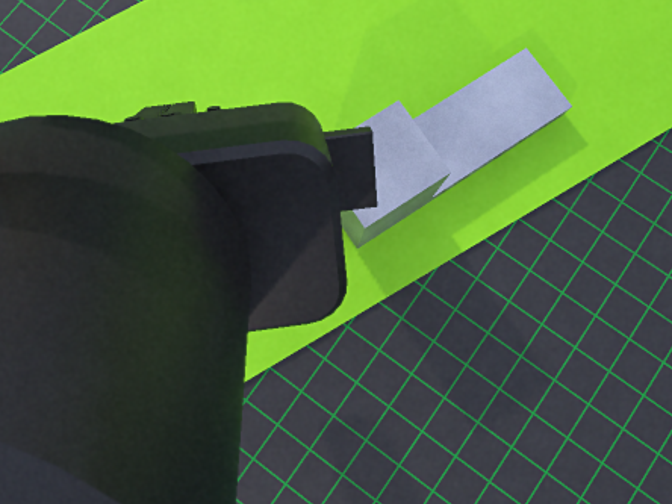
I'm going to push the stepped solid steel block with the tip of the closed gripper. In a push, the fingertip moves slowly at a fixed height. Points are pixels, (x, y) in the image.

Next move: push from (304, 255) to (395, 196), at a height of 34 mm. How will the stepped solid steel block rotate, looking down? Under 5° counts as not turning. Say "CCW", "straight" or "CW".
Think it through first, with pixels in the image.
In the image, it goes mostly right.
The center of mass is at (407, 163). Projected to the push's height, it's at (412, 153).
The push's line passes below the center of mass.
Pushing right, below the center of mass, turns it counterclockwise.
Answer: CCW
